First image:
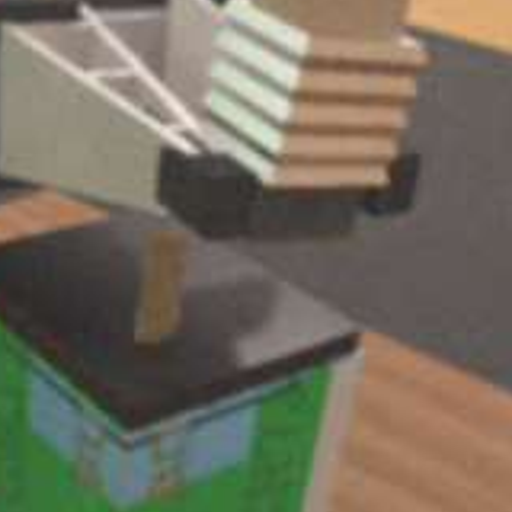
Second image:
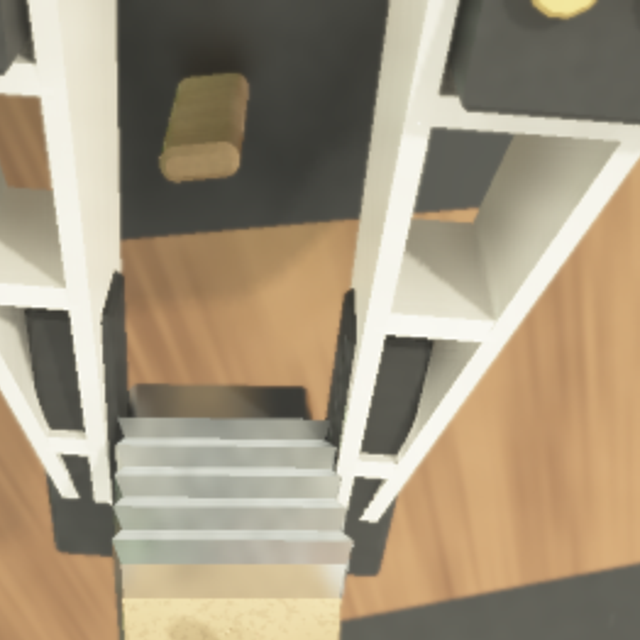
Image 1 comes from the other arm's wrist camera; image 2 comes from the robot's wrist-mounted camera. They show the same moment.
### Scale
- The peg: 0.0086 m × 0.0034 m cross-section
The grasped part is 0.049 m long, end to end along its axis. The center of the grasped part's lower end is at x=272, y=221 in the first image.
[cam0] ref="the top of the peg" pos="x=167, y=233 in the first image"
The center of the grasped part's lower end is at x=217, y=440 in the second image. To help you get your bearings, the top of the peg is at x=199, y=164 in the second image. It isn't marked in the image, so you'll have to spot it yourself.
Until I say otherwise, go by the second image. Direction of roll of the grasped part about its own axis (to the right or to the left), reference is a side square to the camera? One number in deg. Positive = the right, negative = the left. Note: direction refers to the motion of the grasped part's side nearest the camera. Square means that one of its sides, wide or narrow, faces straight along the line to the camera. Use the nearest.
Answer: +5

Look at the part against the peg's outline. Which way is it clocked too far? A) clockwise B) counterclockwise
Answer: A

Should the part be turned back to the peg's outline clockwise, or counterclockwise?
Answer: counterclockwise

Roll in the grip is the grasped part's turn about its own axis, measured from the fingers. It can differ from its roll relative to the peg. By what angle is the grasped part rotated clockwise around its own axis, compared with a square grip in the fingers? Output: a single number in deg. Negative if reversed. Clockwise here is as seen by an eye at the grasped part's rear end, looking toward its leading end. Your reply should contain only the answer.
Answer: 0

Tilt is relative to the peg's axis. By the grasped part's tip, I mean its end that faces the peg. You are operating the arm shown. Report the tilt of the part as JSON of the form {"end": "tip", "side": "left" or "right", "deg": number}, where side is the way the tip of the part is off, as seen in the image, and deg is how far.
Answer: {"end": "tip", "side": "left", "deg": 6}

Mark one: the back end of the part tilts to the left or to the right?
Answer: right

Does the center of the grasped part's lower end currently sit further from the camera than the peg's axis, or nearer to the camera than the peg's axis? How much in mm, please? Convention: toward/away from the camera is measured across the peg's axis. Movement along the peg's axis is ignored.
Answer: Further, 24.4 mm

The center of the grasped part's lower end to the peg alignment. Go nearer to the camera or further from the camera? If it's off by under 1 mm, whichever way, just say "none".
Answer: Nearer

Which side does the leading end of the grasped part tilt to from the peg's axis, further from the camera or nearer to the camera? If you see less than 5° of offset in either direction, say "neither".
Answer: neither

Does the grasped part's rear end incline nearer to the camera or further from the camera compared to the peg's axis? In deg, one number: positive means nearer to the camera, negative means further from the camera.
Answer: 0
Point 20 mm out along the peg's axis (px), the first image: x=179, y=124
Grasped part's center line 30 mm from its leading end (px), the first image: x=325, y=28
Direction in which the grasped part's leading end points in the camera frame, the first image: [-0.20, 0.85, 0.49]
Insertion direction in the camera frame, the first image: [-0.10, 0.84, 0.53]
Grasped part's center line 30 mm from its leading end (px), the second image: x=228, y=627
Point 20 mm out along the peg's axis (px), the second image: x=182, y=255
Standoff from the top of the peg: 12.8 mm
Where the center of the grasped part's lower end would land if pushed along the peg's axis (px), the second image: x=224, y=379
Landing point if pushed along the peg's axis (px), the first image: x=260, y=293
